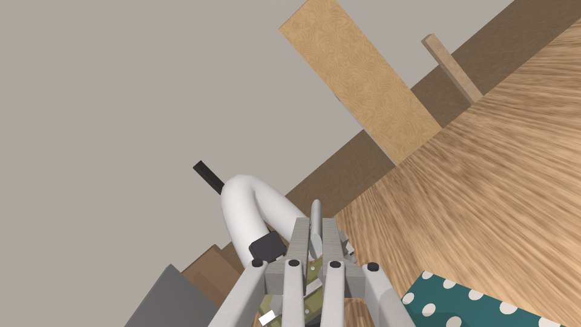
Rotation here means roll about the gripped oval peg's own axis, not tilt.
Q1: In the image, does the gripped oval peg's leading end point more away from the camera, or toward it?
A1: Away
